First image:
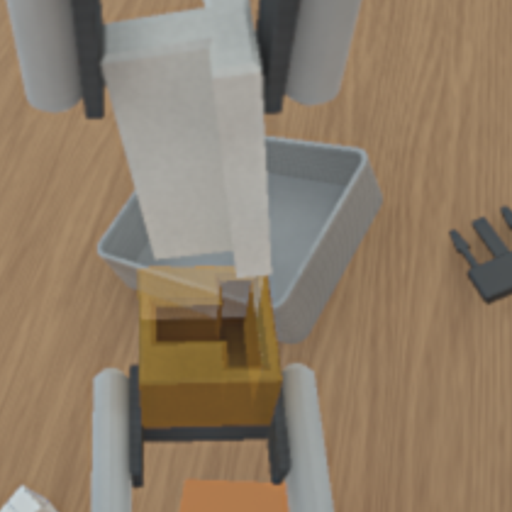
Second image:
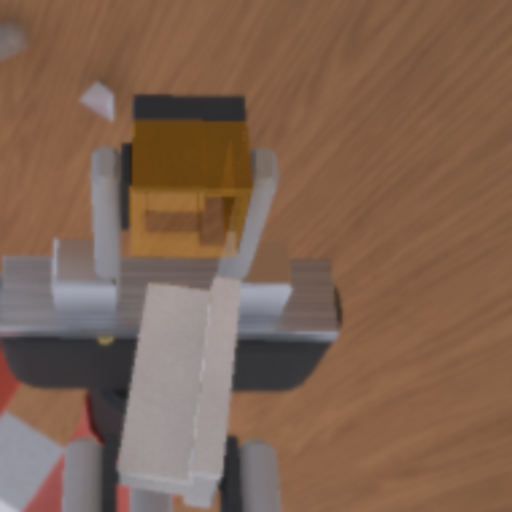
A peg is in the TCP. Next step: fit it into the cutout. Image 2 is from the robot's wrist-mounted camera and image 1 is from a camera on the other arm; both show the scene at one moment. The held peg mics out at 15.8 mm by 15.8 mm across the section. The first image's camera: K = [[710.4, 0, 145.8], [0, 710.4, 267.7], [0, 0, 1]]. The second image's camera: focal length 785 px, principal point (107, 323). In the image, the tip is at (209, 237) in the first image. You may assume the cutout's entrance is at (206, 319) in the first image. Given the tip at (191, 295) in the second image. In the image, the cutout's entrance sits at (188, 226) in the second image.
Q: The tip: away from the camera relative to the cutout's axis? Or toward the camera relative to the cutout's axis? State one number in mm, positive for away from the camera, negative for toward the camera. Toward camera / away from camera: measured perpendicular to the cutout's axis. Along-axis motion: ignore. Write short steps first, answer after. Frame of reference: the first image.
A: The first image: tip at (209, 237), cutout at (206, 319)
The second image: tip at (191, 295), cutout at (188, 226)
Let g be the gap along the axis, d the offset away from the first image's camera, and s the offset to the right in the first image
s ≈ -0.5 mm
In the first image it looks 11.7 mm out along the axis: 0.53 g + 0.85 d = 11.7
In the second image it looks 12.4 mm out along the axis: 0.8 g - 0.58 d + 0.14 s = 12.4
Solving: g = 17.6 mm, d = 2.8 mm
Answer: 2.8

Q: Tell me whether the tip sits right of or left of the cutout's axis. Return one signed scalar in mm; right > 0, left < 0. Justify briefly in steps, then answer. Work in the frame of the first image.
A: Tip at (209, 237), cutout at (206, 319)
Gap along the axis ≈ 17.7 mm
Pushed straight in, it lands at (204, 304)
Its miss has a component of 3.2 px left
Scale that way ≈ 6.17 px/mm
Offset = 3.2 / 6.17 = 0.5 mm
Answer: -0.5

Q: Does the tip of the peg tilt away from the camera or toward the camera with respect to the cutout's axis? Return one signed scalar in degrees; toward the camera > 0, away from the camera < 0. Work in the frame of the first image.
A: -1

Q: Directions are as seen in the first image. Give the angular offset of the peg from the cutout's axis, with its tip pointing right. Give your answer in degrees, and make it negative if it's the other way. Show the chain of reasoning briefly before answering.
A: Tip at (209, 237)
30 mm back along its center line: (182, 72)
If it were straight, that would be at (222, 68)
The difference has a component of 39.7 px left
At about 9.14 px/mm, that's 39.7 / 9.14 = 4.3 mm
Its back end leans asin(4.3 / 30) = 8° that way, so its tip points right
Answer: 8

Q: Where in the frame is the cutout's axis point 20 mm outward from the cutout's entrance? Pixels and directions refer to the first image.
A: (212, 244)

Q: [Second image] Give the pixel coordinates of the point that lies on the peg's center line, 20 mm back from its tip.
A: (178, 396)

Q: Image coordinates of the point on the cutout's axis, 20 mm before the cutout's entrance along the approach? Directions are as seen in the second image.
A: (191, 314)

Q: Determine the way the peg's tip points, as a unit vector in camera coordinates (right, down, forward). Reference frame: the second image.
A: [0.17, -0.86, 0.49]

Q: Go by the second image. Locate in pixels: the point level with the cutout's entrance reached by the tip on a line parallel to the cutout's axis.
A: (188, 216)
